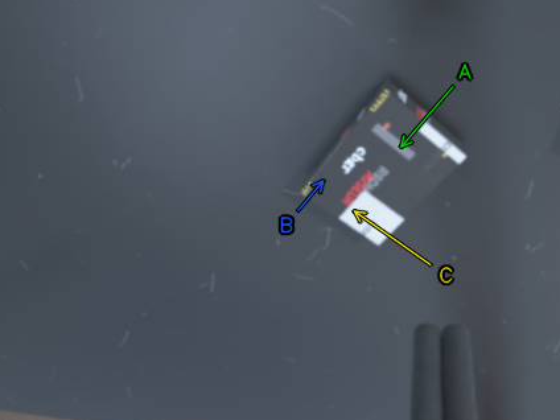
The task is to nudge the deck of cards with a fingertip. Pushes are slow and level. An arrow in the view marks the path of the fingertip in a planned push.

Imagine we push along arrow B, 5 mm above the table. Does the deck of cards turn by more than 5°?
Yes
